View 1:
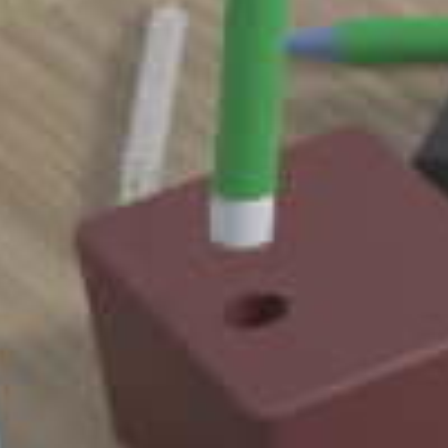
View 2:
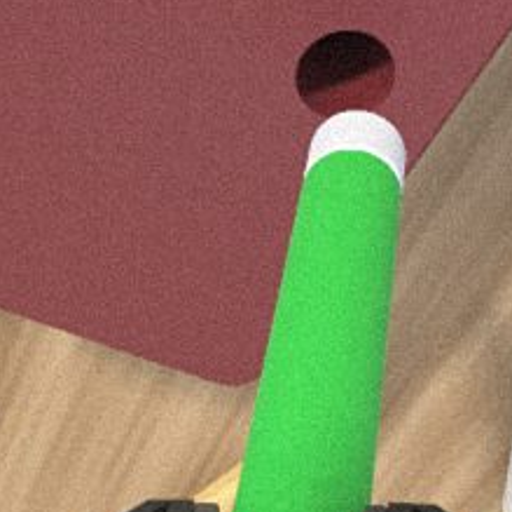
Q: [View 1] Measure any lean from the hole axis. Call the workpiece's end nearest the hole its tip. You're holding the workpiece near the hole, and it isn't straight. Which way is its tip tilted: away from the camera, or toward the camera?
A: toward
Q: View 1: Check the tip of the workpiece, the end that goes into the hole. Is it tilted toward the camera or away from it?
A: Toward the camera
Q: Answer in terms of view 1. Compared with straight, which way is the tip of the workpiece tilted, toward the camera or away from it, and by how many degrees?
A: Toward the camera, 3°
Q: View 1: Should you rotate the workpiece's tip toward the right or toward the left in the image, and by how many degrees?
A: Toward the right, 13°
